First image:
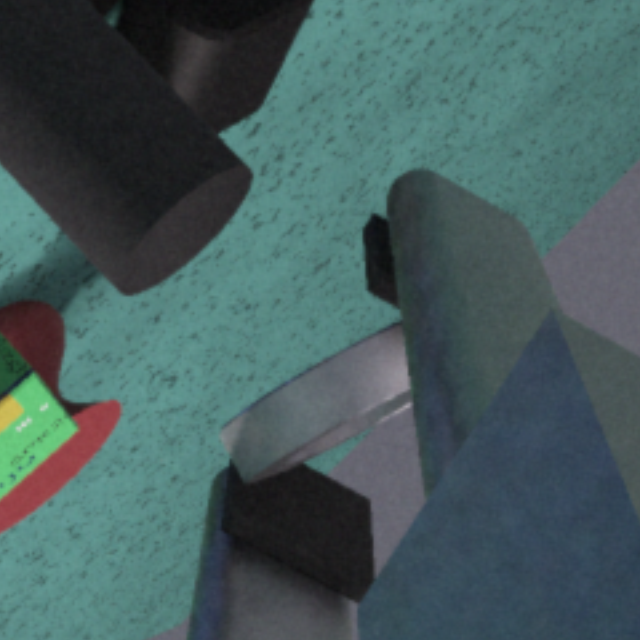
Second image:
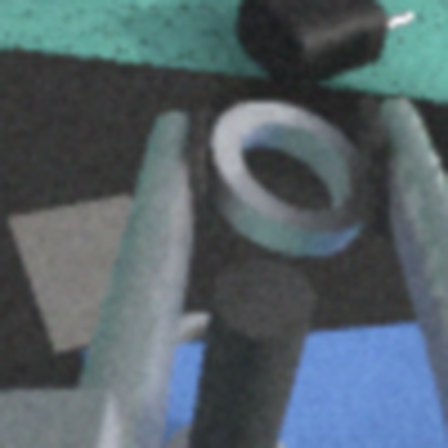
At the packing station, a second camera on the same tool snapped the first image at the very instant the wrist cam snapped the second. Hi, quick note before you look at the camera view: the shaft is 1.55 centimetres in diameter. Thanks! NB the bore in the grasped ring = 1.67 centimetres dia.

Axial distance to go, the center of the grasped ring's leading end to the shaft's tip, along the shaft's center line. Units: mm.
16.9 mm
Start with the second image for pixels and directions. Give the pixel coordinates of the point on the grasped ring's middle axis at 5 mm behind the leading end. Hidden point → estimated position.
[295, 165]
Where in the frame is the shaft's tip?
[263, 297]
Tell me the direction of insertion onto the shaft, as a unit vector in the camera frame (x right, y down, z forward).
[-0.11, 0.74, 0.66]
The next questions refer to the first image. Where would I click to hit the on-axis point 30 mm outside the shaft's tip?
[426, 485]
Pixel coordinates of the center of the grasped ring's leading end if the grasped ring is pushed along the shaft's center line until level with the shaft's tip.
[212, 232]
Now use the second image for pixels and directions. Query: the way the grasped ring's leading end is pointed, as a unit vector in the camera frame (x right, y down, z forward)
[-0.37, 0.68, 0.63]
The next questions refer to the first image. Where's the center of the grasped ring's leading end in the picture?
[341, 367]
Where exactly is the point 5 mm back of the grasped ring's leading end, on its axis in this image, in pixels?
[368, 417]
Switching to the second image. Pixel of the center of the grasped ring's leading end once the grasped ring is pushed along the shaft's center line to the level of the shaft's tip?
[264, 267]
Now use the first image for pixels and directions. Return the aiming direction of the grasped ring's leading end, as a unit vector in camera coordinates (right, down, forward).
[-0.47, -0.87, 0.13]
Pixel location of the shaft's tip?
[186, 231]
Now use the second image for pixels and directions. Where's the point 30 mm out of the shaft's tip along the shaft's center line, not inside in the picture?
[295, 149]
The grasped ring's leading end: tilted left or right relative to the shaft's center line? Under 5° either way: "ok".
left
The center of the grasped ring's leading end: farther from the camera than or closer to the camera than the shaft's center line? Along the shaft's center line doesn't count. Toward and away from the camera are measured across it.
farther
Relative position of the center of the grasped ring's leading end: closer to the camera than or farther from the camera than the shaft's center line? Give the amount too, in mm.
5.9 mm farther
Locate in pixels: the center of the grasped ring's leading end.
[280, 189]
